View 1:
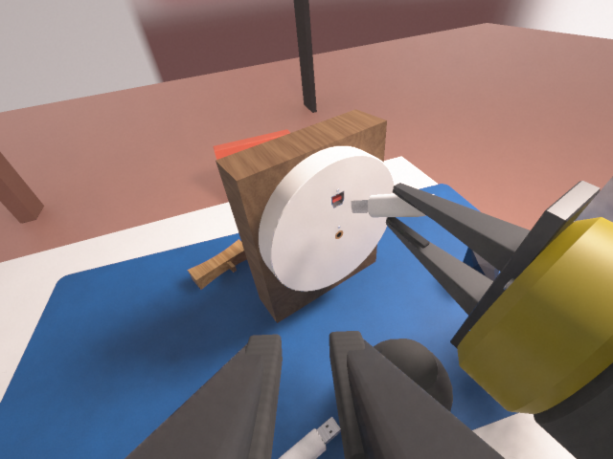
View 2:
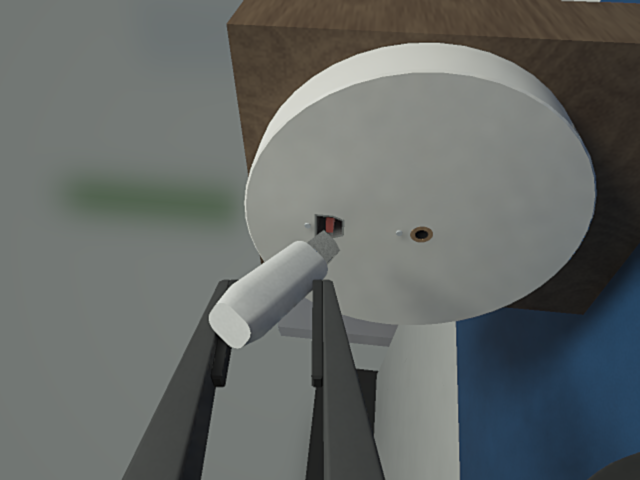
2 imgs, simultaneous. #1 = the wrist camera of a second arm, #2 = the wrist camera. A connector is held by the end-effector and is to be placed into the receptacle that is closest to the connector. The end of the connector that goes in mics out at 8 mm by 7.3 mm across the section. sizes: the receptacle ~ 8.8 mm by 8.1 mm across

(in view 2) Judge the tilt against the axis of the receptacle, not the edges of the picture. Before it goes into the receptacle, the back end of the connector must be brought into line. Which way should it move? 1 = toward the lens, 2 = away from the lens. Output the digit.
2
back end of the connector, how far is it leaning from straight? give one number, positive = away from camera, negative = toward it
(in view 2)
-20°
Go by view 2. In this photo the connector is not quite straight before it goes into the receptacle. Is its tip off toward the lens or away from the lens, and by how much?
Away from the lens, 20°
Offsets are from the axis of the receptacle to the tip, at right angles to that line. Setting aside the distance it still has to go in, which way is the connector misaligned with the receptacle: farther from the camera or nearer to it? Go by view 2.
Nearer
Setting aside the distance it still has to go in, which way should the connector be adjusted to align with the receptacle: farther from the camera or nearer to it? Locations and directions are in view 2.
Farther
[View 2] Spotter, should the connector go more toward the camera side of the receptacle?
No
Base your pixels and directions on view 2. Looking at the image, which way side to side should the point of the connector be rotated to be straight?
Left
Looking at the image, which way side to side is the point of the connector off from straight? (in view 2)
Right
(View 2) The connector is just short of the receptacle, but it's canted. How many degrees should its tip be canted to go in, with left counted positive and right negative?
+23°
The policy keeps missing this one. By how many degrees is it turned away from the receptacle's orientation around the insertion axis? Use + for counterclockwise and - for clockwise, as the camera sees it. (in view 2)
-29°
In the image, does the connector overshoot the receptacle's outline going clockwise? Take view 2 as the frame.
Yes.
